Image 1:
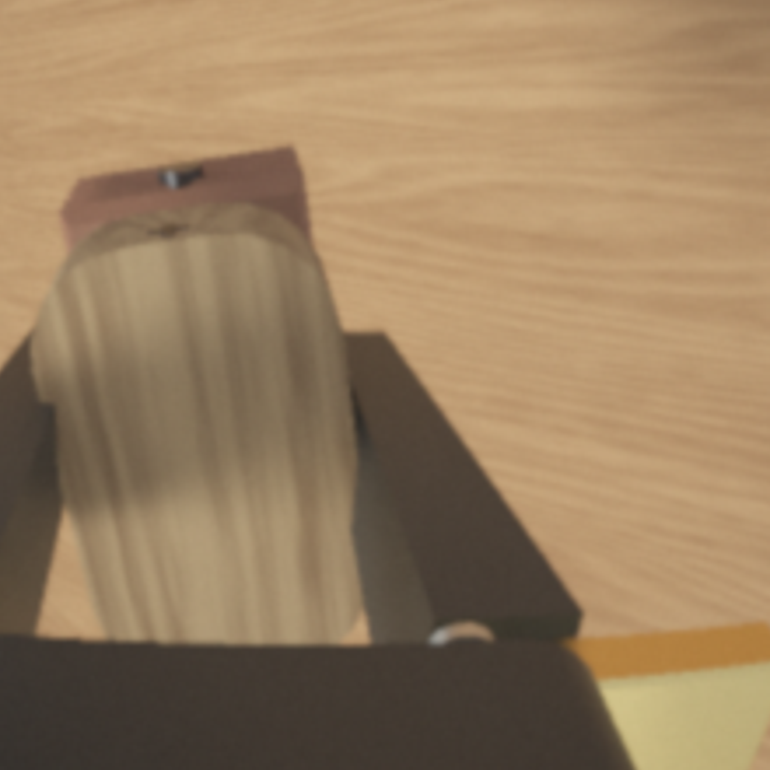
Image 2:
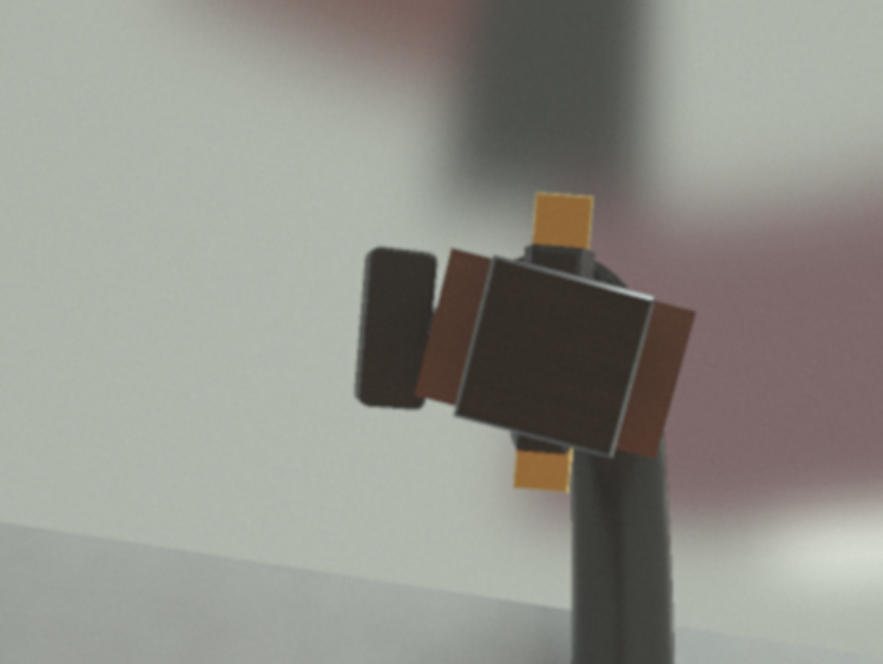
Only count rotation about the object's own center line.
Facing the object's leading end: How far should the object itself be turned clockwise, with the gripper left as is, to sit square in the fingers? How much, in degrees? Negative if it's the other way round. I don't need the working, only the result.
-10
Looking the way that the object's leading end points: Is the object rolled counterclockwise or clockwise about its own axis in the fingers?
counterclockwise
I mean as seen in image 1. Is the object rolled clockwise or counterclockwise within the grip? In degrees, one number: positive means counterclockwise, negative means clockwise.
+10
